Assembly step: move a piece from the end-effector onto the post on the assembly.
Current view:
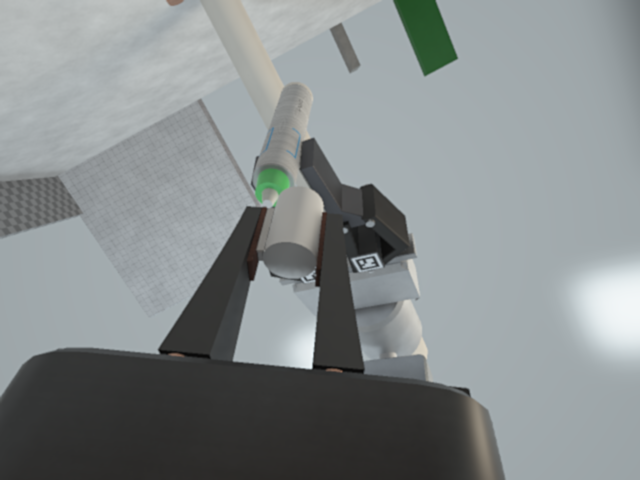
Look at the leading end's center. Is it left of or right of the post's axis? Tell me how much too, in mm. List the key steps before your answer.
Leading end at x=300, y=204, post at x=267, y=204
Gap along the axis ≈ 6.0 mm
Pushed straight on, it lands at x=301, y=195
Its miss has a component of 31.5 px right
Scale that way ≈ 2.44 px/mm
Offset = 31.5 / 2.44 = 12.9 mm
Answer: Right, 12.9 mm

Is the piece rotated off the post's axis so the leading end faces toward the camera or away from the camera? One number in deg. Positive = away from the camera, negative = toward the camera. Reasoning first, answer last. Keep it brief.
Leading end at x=300, y=204
30 mm back along its center line: x=289, y=260
If it were straight, that would be at x=290, y=260
The difference has a component of 0.3 px away from the camera
At about 1.98 px/mm, that's 0.3 / 1.98 = 0.2 mm
Its back end leans asin(0.2 / 30) = 0° that way
Answer: 0

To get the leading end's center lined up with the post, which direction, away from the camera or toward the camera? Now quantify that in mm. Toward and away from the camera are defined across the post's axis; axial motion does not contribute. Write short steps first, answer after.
Leading end at x=300, y=204, post at x=267, y=204
Gap along the axis ≈ 6.0 mm
Pushed straight on, it lands at x=301, y=195
Its miss has a component of 16.4 px toward the camera
Scale that way ≈ 1.88 px/mm
Offset = 16.4 / 1.88 = 8.7 mm
Answer: Away, 8.7 mm
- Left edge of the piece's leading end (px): x=277, y=199
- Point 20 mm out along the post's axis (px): x=258, y=237
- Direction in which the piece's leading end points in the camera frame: [0.08, -0.70, 0.71]
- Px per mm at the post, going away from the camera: 1.8
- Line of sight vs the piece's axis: 40°
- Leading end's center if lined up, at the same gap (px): x=265, y=213
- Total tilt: 0°
